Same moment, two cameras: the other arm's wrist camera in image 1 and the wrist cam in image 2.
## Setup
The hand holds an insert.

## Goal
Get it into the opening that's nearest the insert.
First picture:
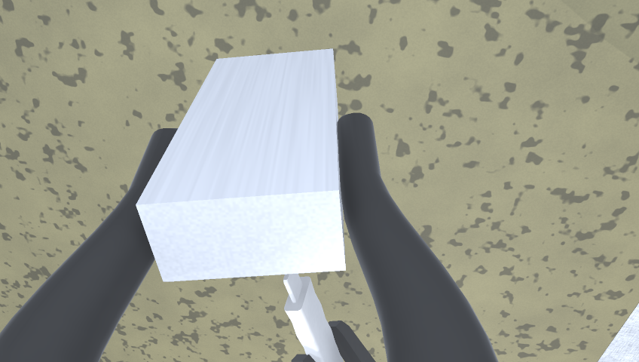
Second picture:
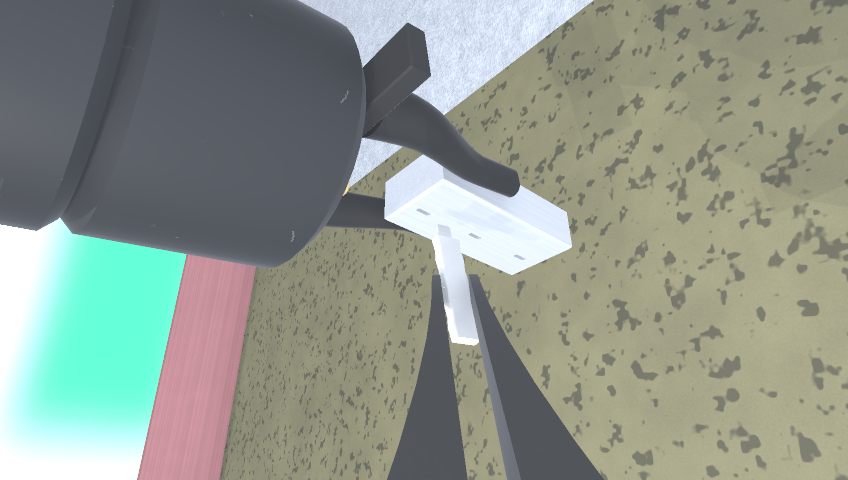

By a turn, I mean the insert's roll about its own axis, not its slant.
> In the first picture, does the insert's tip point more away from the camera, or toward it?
toward
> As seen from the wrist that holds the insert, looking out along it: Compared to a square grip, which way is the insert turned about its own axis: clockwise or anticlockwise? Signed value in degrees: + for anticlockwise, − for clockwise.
-28
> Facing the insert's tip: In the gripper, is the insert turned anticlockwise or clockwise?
anticlockwise
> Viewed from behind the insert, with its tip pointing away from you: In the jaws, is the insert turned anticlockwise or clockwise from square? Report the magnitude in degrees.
clockwise, 28 degrees
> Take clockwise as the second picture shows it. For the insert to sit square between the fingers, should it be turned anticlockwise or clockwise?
anticlockwise
